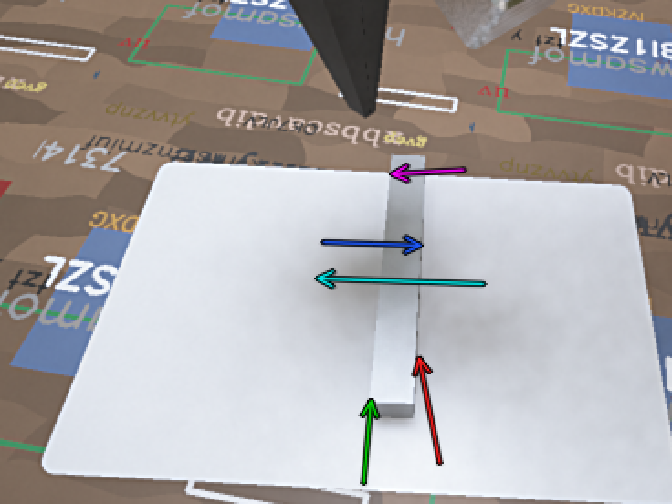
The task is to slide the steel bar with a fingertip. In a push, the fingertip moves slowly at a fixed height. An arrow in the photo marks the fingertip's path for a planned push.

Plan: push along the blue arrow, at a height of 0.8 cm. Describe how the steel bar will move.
It slides, and turns clockwise by about 20° (seen from above).
